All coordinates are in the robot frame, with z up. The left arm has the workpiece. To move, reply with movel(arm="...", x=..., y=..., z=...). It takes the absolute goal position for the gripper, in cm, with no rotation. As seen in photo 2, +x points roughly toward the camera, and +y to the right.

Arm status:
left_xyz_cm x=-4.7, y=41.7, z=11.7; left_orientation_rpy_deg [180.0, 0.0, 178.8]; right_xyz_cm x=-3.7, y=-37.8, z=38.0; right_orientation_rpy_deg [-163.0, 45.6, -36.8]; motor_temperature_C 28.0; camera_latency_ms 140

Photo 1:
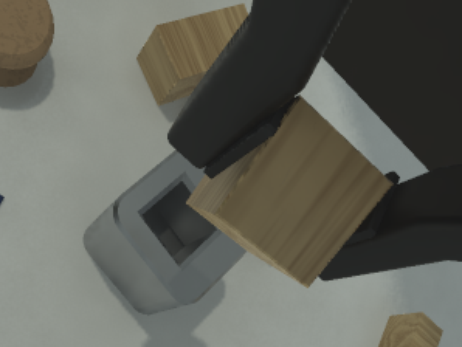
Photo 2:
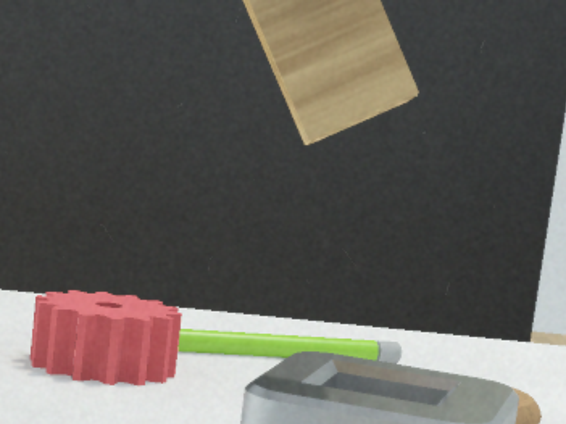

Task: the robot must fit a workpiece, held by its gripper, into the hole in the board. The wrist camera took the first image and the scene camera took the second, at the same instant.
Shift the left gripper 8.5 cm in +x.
movel(arm="left", x=3.8, y=41.7, z=11.7)
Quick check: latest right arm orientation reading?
[-163.0, 45.6, -36.8]
